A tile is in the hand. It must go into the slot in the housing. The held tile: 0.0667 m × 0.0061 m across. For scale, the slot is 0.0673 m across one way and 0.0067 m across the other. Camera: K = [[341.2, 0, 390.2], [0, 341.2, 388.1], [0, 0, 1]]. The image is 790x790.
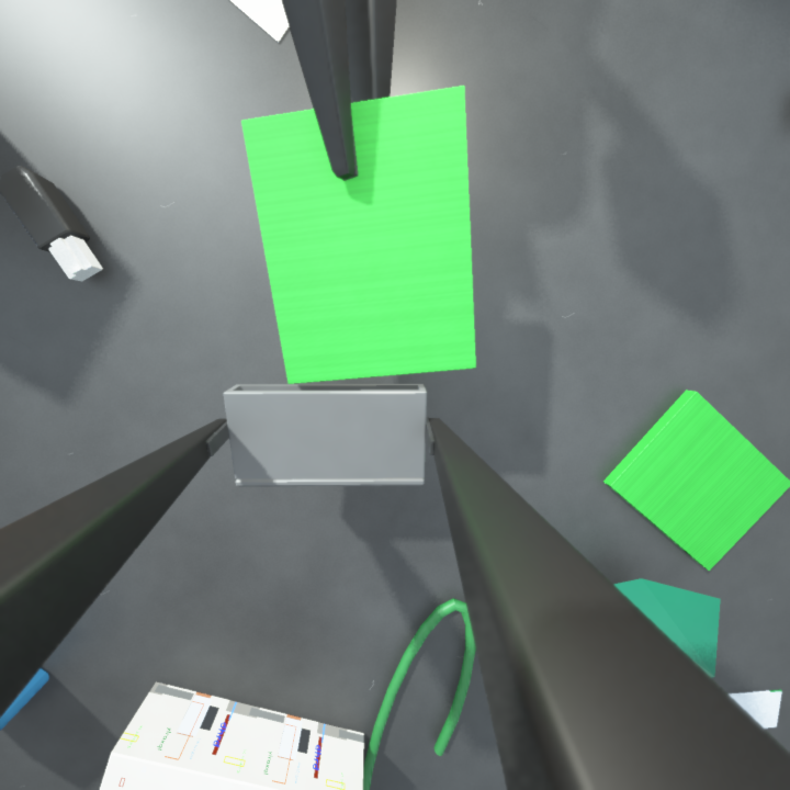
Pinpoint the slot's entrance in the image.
x=327, y=387
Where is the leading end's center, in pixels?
x=380, y=374
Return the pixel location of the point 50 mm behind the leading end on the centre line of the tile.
x=364, y=224
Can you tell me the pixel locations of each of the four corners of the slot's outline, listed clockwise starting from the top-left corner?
x=231, y=390, x=239, y=385, x=418, y=385, x=419, y=390
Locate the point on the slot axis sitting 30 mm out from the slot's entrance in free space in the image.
x=323, y=304
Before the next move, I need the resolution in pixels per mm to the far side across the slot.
0.7
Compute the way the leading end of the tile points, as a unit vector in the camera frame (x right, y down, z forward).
[0.10, 0.96, 0.24]
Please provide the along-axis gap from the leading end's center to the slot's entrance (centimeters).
0.53 cm
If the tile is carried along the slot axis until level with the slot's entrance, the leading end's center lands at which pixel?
x=380, y=388
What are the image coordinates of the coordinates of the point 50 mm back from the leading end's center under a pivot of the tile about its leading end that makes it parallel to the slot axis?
x=379, y=223
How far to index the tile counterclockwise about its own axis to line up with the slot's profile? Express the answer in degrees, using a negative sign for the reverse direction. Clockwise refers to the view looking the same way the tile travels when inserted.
4
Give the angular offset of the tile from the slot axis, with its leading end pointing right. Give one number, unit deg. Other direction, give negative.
6
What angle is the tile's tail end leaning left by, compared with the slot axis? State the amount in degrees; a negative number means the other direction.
6
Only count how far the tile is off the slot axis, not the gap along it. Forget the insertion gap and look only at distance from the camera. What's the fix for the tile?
Move it away from the camera.
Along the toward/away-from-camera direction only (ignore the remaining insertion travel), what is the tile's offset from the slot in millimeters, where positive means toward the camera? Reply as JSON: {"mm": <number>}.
{"mm": 3.2}
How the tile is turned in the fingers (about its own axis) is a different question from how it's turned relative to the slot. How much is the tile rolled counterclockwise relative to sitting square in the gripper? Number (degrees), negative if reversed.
27
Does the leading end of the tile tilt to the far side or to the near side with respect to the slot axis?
near side
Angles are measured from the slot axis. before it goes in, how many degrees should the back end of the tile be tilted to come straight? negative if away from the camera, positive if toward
+2°
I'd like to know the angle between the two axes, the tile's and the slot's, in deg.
6°
